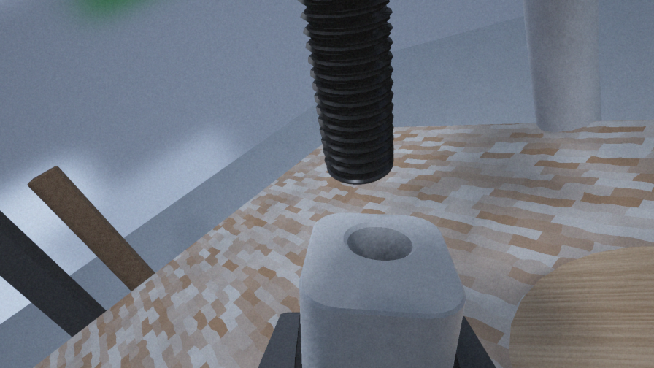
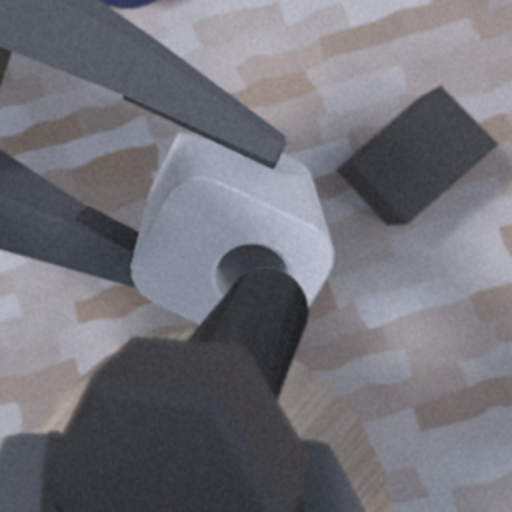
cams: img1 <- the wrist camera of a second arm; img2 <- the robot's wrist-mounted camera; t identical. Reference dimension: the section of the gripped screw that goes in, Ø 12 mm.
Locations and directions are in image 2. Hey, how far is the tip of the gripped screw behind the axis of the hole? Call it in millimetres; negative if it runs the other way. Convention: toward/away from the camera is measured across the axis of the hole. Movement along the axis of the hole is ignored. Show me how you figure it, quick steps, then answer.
Image 2: tip at (268, 305), hole at (252, 279)
Image 1: tip at (359, 164), hole at (379, 239)
Let g be the gap along the axis, d the offset away from image 2's camera, and s the offset to the right in image 2
s ≈ 2.3 mm
In image 2 it looks 3.8 mm out along the axis: 0.48 g + 0.88 d - 0.02 s = 3.8
In image 1 it looks 12.4 mm out along the axis: 0.86 g + 0.3 d + 0.42 s = 12.4
Solving: g = 14.5 mm, d = -3.6 mm
=> -3.6
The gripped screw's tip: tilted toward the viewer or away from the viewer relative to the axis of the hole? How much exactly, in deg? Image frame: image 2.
14 degrees away
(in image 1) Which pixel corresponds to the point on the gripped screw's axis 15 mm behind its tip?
(352, 82)
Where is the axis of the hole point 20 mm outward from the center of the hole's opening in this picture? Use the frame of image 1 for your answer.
(386, 135)
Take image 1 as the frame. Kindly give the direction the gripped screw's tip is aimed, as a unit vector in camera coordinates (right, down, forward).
[0.13, 0.77, 0.62]
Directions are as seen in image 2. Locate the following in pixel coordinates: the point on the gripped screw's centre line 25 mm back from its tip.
(233, 366)
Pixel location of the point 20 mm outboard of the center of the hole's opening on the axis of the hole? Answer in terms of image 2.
(256, 347)
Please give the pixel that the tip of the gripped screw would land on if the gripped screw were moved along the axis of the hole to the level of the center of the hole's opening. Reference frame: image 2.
(264, 258)
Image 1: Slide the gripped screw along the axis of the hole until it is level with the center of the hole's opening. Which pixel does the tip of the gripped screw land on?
(357, 238)
